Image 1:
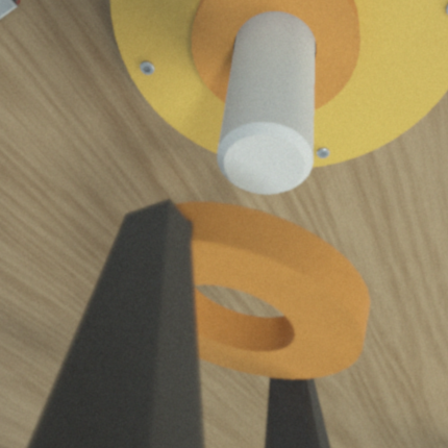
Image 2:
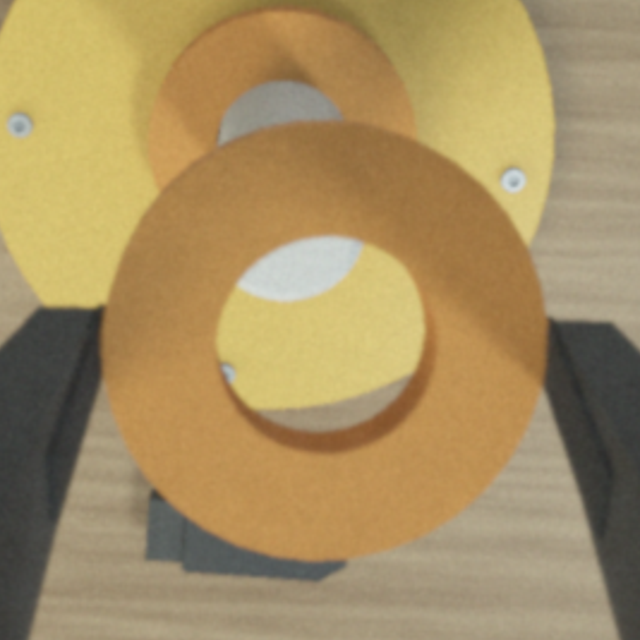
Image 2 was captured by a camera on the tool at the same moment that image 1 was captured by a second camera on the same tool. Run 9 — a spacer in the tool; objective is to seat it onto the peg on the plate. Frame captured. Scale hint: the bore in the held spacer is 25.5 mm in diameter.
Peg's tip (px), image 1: [264, 166]
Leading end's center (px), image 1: [244, 285]
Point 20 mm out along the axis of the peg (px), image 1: [258, 227]
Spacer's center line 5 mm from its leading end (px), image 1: [237, 305]
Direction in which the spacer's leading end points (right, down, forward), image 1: [0.28, -0.81, 0.52]
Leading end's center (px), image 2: [320, 330]
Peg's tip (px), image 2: [285, 230]
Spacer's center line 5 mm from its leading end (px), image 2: [324, 339]
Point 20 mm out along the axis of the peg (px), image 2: [287, 277]
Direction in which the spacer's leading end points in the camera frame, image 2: [-0.07, -0.13, 0.99]
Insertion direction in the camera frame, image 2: [-0.02, -0.31, 0.95]
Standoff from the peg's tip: 38.3 mm
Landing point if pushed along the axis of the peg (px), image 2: [310, 229]
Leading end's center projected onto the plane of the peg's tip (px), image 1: [257, 156]
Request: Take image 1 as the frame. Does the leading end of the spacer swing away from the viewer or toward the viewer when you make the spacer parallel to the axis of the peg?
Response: Away
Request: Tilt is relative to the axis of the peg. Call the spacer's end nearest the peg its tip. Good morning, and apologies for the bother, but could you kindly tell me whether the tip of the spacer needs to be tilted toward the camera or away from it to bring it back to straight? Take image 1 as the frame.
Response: Away
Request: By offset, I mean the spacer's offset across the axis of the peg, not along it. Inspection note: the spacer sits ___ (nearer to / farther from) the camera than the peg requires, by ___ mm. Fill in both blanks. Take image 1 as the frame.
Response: Nearer to, 3.2 mm
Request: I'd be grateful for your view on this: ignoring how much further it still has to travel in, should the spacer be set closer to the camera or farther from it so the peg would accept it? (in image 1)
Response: farther
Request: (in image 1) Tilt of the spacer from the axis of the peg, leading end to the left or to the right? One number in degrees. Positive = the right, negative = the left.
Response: 10.8
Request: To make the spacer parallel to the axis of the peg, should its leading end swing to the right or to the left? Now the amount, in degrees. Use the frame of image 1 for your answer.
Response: 10.8° left
